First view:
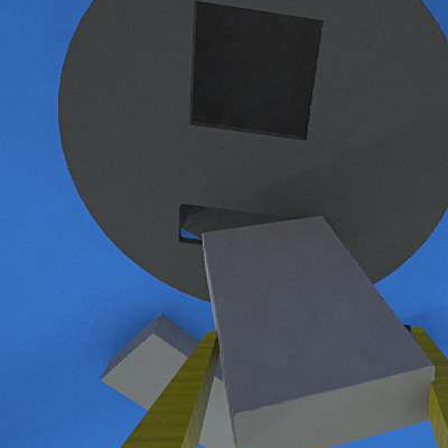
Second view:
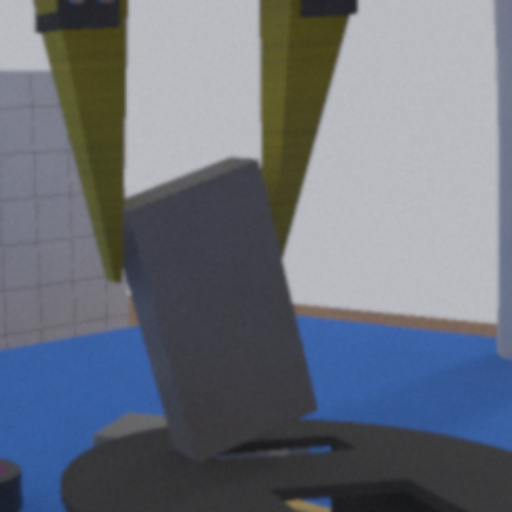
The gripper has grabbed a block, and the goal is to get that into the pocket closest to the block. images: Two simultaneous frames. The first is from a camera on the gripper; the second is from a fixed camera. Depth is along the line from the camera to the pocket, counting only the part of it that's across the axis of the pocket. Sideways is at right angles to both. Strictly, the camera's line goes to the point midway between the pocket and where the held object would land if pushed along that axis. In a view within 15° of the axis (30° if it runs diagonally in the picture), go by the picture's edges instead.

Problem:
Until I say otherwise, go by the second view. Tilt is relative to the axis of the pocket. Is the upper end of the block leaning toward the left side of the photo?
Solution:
Yes

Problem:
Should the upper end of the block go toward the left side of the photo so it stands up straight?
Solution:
No

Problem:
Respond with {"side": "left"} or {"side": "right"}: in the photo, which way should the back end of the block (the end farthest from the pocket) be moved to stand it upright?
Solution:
{"side": "right"}

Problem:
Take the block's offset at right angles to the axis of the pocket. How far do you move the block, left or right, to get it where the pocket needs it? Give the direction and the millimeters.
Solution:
9.1 mm right

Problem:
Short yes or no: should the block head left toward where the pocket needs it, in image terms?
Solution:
No

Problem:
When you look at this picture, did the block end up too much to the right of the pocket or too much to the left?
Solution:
left

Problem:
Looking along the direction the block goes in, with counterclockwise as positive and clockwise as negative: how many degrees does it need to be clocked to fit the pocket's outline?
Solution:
-9°

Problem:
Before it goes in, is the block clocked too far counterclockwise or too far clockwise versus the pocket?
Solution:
counterclockwise

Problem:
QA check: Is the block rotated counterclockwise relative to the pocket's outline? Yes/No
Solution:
Yes

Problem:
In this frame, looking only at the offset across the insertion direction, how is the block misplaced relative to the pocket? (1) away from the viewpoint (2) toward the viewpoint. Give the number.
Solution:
2

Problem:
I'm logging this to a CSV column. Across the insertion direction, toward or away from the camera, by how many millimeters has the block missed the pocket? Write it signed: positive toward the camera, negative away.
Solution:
4.0

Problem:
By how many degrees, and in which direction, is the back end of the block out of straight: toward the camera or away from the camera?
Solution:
12°, toward the camera
